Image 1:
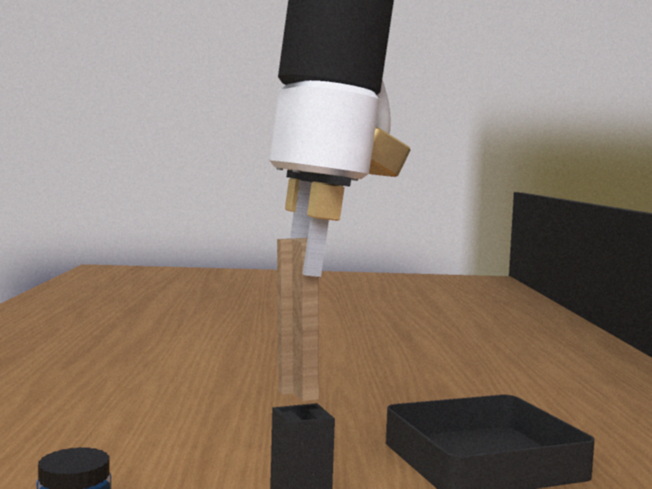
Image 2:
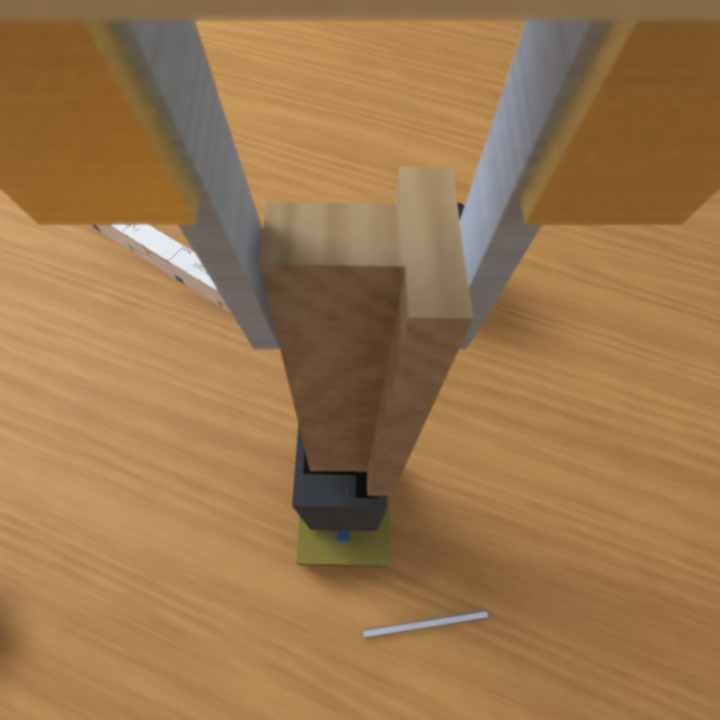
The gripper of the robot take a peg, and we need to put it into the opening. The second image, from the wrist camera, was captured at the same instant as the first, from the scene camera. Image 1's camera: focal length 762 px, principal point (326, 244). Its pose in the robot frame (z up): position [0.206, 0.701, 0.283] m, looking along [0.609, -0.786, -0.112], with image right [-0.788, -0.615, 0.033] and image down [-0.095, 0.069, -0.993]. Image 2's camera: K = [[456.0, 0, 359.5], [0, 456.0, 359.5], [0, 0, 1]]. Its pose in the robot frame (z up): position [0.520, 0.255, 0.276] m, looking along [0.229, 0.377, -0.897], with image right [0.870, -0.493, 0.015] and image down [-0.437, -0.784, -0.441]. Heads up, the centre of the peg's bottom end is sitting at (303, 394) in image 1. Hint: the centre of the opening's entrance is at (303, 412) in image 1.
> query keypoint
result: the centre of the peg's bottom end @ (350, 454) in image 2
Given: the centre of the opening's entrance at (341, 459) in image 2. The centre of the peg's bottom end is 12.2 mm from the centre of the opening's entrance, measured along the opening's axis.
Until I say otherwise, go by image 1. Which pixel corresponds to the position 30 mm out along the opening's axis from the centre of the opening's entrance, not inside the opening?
(304, 371)
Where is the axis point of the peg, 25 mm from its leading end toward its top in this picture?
(303, 360)
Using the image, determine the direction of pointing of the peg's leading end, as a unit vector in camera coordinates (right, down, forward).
[0.00, 0.99, 0.11]
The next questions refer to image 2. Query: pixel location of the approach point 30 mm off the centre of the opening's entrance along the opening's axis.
(339, 436)
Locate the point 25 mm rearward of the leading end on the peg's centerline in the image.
(352, 431)
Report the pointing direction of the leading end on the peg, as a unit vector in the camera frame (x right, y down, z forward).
[-0.03, 0.47, 0.88]
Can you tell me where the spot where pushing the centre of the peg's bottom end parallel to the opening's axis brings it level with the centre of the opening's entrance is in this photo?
(350, 463)
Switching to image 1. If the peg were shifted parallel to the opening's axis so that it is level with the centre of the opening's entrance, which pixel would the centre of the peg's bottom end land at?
(303, 410)
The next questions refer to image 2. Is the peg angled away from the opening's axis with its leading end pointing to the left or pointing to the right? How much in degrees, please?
1.1° left
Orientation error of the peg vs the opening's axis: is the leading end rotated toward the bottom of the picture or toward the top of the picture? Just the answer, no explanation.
Down
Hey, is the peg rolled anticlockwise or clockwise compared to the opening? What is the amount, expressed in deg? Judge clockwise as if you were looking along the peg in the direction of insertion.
0.9° anticlockwise
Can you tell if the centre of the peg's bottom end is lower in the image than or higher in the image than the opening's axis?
Lower
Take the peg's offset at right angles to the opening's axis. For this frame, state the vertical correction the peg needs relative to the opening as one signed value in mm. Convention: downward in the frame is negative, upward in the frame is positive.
+1 mm
